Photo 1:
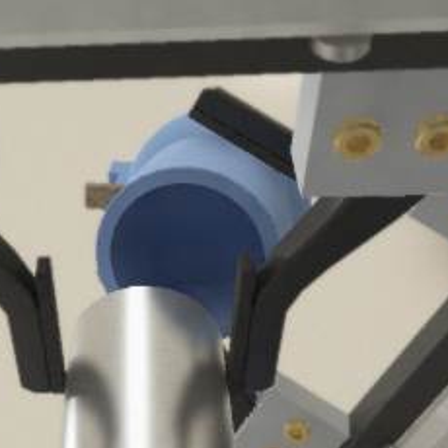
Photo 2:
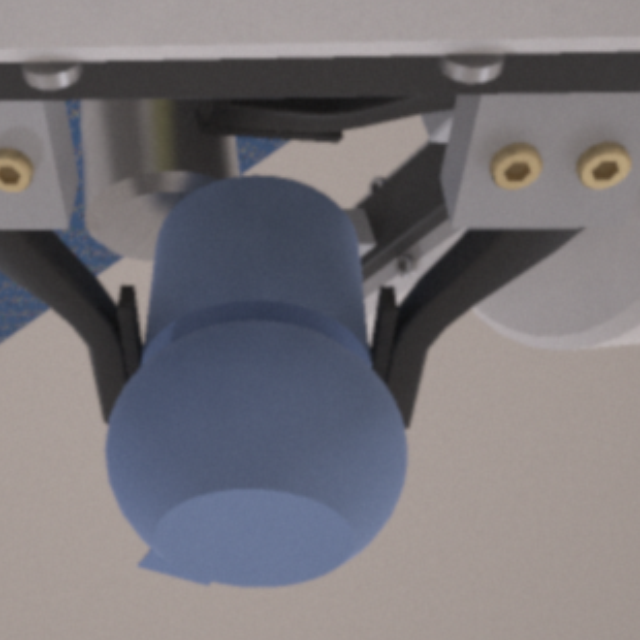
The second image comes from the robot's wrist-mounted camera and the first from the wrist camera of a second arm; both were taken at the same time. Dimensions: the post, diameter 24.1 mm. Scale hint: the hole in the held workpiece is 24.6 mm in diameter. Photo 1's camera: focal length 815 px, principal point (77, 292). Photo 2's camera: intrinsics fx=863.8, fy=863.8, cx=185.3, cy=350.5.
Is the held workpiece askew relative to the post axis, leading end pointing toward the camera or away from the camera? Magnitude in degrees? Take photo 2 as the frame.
Away, 19 deg

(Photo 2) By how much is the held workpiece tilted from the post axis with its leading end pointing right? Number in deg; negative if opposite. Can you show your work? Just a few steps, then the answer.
Leading end at (256, 255)
30 mm back along its center line: (254, 418)
If it were straight, that would be at (281, 451)
The difference has a component of 25.9 px left
At about 7.75 px/mm, that's 25.9 / 7.75 = 3.3 mm
Its tail end leans asin(3.3 / 30) = 6° that way, so its leading end points right
Answer: 6
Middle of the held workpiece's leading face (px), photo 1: (185, 259)
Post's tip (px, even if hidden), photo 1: (145, 339)
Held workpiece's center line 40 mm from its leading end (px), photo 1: (219, 194)
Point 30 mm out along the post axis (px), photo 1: (143, 237)
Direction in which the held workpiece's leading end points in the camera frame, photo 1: [-0.29, 0.36, -0.89]
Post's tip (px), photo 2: (165, 229)
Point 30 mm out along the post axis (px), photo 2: (181, 417)
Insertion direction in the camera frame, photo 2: [-0.08, -0.92, 0.39]
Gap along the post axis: 6.1 mm
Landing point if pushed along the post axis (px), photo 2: (251, 219)
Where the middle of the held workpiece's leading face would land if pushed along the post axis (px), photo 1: (187, 282)

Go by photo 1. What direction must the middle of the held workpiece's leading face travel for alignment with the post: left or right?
Left

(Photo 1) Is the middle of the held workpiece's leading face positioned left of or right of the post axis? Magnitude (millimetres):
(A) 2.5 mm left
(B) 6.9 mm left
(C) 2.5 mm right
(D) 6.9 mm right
D
